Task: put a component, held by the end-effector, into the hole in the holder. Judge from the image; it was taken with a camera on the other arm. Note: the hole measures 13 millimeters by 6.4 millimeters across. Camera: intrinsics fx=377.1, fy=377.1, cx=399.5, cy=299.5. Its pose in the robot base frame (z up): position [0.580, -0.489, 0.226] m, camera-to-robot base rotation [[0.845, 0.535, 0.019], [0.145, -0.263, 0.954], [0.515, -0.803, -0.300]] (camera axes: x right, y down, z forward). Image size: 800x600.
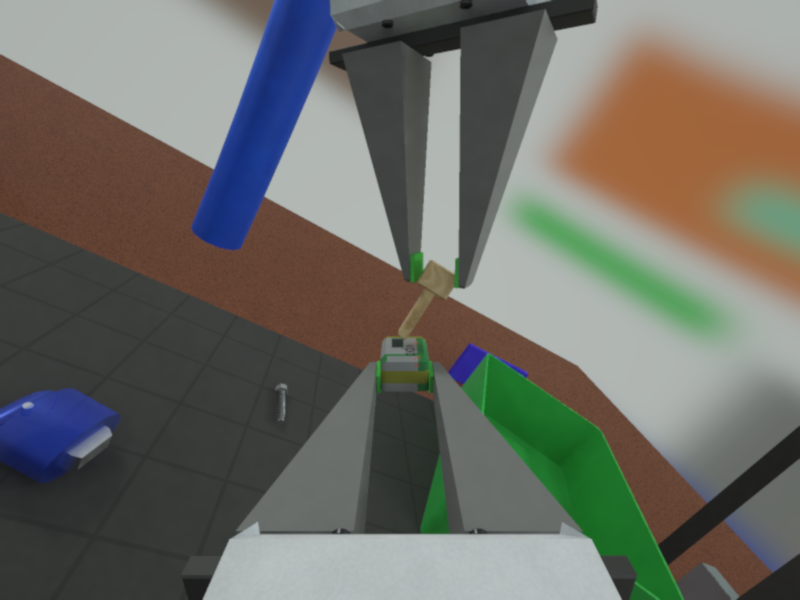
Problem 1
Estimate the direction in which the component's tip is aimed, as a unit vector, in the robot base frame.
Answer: [0.01, -0.11, -0.99]

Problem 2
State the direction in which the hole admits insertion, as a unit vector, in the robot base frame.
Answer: [0.52, 0.00, -0.85]

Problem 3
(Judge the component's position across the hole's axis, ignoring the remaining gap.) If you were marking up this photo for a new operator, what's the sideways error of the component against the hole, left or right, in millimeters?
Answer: Right, 2.5 mm

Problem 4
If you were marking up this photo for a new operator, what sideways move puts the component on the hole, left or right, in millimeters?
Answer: Left, 2.5 mm

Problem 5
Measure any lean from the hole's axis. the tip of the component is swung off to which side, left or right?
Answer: left

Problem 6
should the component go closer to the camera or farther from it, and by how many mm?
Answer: farther from the camera, 3.7 mm

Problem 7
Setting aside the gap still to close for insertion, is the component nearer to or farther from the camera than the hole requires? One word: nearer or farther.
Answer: nearer

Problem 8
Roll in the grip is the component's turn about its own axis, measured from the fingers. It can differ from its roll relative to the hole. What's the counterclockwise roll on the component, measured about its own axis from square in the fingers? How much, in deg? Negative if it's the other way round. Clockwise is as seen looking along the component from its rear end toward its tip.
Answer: 29

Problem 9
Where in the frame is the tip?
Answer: [402, 334]

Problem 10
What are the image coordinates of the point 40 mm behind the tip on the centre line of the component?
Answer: [442, 271]

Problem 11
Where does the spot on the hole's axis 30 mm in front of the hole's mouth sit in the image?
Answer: [397, 289]

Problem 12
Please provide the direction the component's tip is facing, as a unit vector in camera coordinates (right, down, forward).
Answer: [-0.52, 0.83, 0.19]

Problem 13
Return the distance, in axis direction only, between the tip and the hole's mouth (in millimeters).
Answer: 5.9 mm

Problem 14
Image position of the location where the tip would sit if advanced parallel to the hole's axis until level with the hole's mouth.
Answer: [402, 345]

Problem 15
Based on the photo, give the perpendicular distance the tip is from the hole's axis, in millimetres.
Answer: 4.4 mm
